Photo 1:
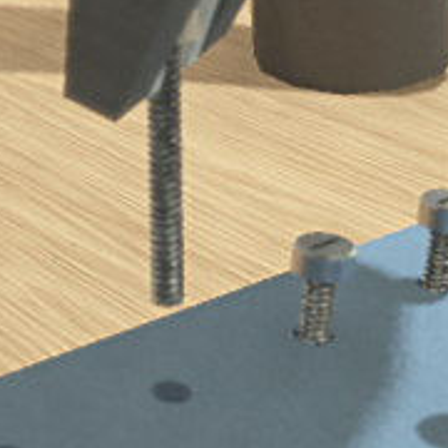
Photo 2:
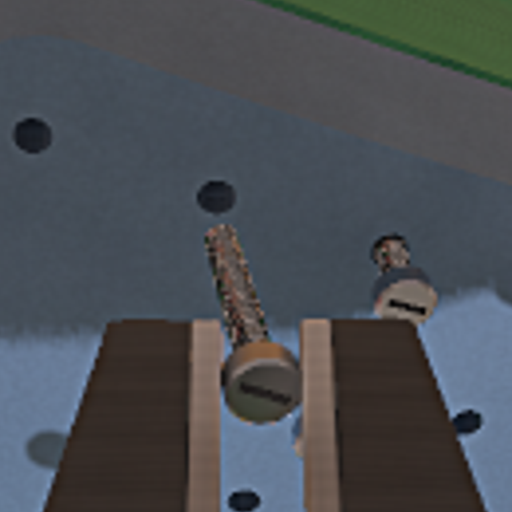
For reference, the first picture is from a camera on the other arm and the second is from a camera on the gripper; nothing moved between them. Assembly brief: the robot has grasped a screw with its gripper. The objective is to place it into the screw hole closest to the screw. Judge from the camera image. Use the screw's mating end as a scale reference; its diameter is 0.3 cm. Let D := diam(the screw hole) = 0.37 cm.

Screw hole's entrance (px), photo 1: (171, 391)
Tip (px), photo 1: (167, 301)
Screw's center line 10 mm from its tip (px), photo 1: (165, 189)
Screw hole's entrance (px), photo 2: (216, 197)
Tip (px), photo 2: (221, 238)
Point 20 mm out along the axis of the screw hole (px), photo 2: (229, 325)
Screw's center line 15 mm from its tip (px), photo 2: (244, 322)
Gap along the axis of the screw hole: 8.7 mm
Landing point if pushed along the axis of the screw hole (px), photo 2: (216, 188)
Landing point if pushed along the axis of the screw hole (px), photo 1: (160, 388)

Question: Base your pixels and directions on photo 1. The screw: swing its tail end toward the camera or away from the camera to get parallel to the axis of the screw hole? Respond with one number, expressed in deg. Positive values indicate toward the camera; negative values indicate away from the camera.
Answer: 6

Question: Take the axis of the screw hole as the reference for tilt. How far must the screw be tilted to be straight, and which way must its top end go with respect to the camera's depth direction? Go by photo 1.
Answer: 6 degrees, top end toward the camera

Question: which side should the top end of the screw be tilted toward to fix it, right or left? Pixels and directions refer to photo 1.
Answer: right

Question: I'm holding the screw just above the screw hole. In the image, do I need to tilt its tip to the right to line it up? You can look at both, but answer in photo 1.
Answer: No
